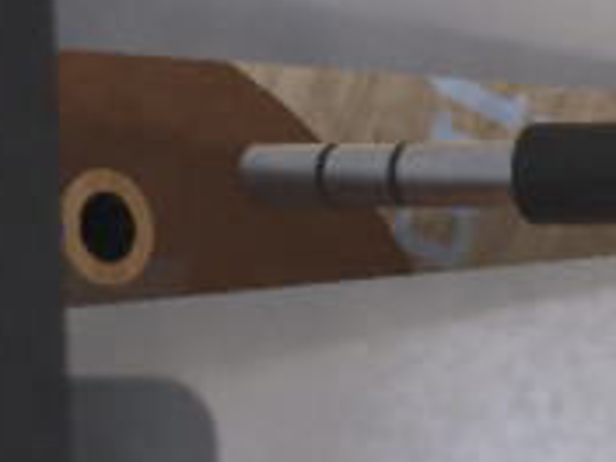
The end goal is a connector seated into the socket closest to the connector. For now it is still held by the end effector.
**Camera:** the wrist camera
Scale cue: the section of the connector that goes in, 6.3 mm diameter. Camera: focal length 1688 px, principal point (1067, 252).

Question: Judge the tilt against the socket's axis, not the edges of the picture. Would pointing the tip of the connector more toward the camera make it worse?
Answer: Yes
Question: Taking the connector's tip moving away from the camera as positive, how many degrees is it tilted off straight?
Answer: -3°
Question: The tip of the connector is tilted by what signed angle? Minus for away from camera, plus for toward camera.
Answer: +3°
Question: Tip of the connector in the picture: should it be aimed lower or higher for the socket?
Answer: lower
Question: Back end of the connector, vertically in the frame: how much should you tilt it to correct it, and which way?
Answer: 5°, up
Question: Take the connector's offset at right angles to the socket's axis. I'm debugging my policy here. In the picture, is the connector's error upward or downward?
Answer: Upward
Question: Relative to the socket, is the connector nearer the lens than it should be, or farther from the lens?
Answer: Farther
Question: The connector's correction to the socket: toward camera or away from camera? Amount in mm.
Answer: Toward camera, 5.5 mm.
